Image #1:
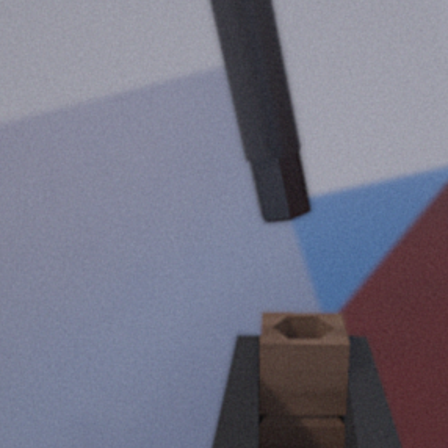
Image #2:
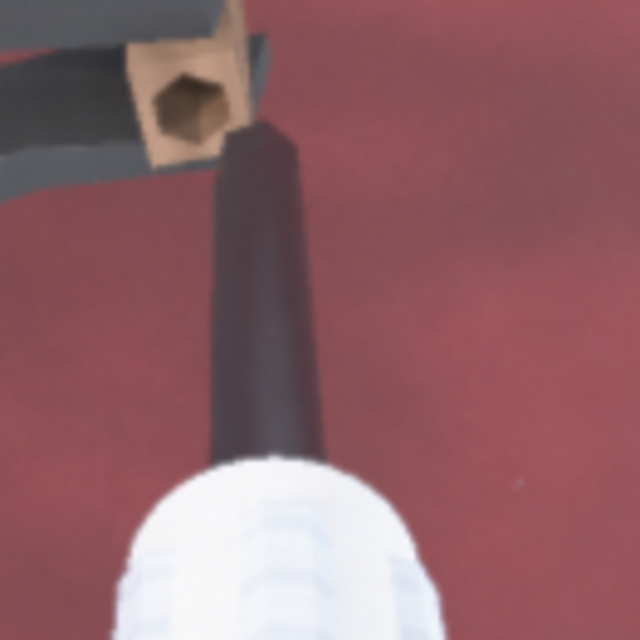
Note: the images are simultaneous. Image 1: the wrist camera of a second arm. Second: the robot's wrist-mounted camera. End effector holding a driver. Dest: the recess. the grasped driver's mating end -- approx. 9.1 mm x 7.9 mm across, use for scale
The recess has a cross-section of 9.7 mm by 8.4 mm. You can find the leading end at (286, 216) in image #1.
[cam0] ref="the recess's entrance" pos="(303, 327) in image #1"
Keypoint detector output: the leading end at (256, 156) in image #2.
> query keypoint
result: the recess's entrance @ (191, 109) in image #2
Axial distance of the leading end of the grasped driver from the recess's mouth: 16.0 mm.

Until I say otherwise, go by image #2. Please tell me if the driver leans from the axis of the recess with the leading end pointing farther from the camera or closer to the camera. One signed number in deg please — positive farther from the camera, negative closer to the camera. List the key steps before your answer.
If it were straight, the driver would be seen about 34° from end-on
It's seen about 21° from end-on
Its rear end leans 34 - 21 = 13° closer to the camera, so its leading end points farther from the camera
Answer: 13
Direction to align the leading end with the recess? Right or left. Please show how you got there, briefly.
Leading end at (256, 156), recess at (191, 109)
Gap along the axis ≈ 16.0 mm
Pushed straight in, it lands at (251, 77)
Its miss has a component of 60.9 px right
Scale that way ≈ 8.96 px/mm
Offset = 60.9 / 8.96 = 6.8 mm
Answer: Left
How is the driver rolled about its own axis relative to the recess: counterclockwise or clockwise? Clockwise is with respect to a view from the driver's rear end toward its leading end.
Clockwise
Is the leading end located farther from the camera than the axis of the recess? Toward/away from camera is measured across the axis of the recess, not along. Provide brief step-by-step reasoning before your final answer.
Image #2: leading end at (256, 156), recess at (191, 109)
Image #1: leading end at (286, 216), recess at (303, 327)
Let g be the gap along the axis, d the offset away from image #2's camera, and s the offset to the right in image #2
s ≈ 6.8 mm
In image #2 it looks 5.1 mm out along the axis: 0.53 g + 0.85 d - 0.02 s = 5.1
In image #1 it looks 17.5 mm out along the axis: 0.91 g - 0.04 d + 0.41 s = 17.5
Solving: g = 16.0 mm, d = -3.8 mm
Answer: No
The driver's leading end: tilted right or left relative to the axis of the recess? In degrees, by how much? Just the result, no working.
Right, 1°
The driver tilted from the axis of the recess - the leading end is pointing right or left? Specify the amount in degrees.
Right, 1°
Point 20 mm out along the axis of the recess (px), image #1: (306, 202)
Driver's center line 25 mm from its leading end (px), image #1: (252, 55)
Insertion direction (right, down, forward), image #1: [-0.02, 0.95, 0.30]
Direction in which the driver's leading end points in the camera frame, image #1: [0.20, 0.94, 0.28]
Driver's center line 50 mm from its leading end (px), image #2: (264, 373)
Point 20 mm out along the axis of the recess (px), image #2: (194, 212)
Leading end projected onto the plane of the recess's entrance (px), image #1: (284, 308)
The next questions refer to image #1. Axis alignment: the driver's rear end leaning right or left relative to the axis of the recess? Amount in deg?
Left, 13°
